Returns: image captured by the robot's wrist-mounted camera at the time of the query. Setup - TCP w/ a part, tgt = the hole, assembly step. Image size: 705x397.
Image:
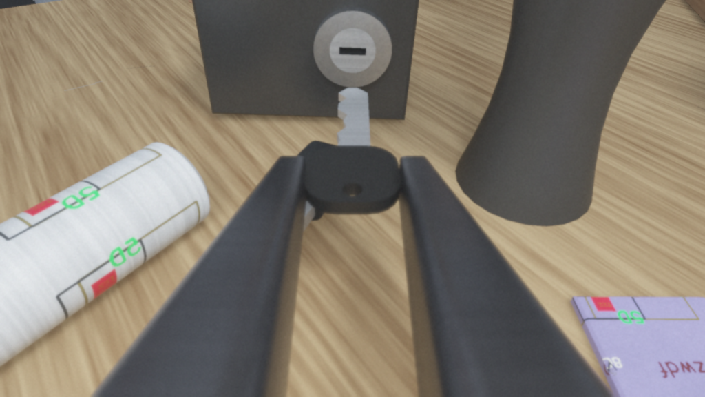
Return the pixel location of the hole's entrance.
(352, 51)
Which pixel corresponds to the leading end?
(352, 91)
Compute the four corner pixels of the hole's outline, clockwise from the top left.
(339, 46), (366, 47), (365, 55), (339, 54)
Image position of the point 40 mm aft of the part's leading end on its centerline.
(352, 181)
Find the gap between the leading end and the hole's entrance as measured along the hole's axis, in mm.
22.0 mm
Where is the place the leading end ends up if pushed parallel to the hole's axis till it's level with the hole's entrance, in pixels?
(353, 58)
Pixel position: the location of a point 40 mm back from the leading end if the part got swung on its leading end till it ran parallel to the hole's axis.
(351, 181)
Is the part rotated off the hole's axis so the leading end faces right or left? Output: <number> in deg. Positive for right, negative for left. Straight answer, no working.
0
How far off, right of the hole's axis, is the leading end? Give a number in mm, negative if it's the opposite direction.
+0.2
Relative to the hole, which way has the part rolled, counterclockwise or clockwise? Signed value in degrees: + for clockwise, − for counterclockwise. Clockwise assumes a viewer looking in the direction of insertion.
-2
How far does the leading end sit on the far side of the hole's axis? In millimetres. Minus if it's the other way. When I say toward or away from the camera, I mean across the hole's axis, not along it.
+2.2
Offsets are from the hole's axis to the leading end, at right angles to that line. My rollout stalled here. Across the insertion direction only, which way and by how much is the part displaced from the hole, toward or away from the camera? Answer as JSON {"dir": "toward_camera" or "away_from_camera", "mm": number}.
{"dir": "away_from_camera", "mm": 2.2}
